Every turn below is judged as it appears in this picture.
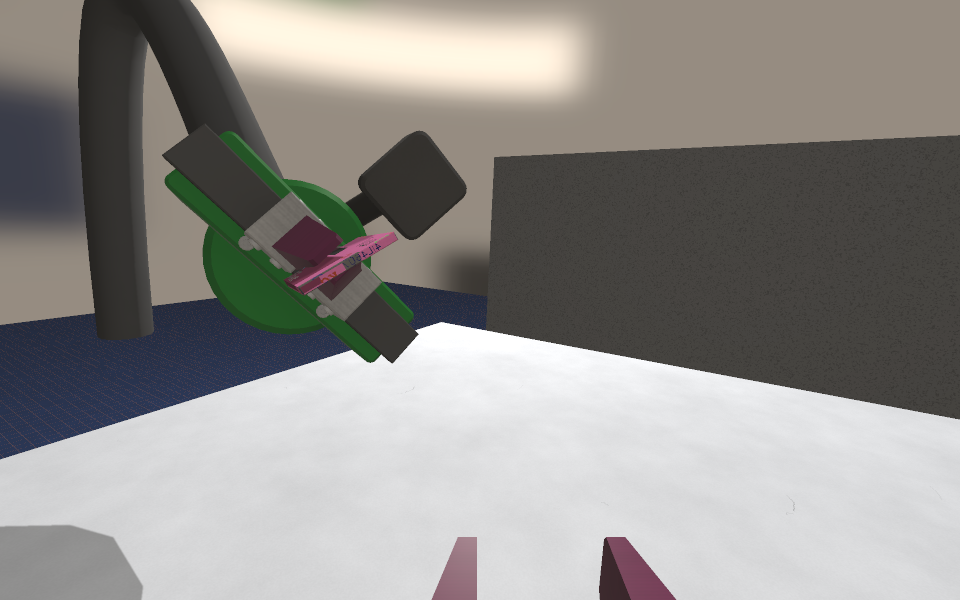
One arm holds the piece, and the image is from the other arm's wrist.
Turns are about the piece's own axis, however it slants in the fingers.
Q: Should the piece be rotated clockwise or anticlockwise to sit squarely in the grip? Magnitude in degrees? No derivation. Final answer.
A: anticlockwise, 14 deg
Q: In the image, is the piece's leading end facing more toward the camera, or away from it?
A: toward
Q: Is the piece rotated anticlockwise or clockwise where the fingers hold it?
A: clockwise
